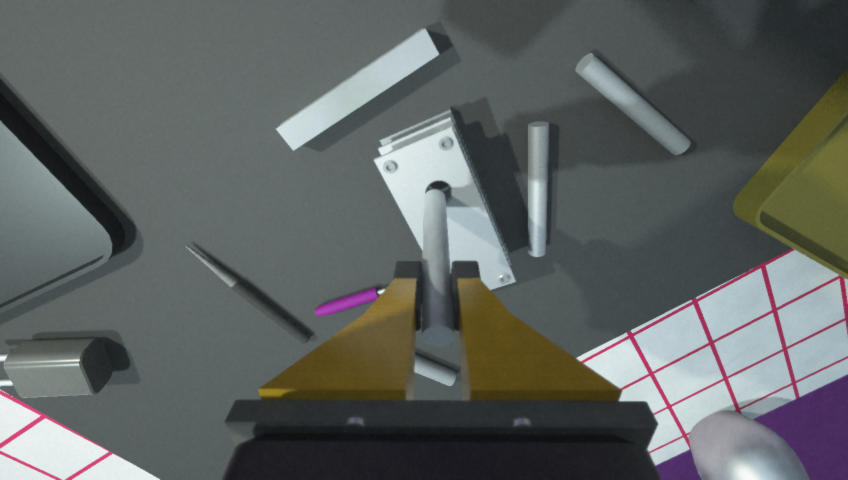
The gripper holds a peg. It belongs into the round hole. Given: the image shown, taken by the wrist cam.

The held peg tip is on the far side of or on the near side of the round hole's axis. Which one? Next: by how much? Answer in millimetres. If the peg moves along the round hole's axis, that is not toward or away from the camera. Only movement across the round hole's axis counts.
2 mm to the far side
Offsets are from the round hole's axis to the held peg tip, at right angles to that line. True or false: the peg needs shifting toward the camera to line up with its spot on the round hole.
True
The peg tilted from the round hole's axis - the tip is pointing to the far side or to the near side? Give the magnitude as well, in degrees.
7 deg to the near side
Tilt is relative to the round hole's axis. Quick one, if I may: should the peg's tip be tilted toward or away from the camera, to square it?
Away
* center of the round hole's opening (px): (439, 193)
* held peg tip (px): (434, 198)
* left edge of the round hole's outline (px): (426, 193)
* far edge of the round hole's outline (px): (439, 204)
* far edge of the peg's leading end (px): (434, 208)
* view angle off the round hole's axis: 26 deg
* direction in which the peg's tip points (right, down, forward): [0.00, -0.60, 0.80]
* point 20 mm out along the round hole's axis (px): (439, 213)
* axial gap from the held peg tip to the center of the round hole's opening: 2 mm
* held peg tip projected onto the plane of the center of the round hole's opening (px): (434, 197)
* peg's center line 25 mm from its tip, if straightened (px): (434, 225)
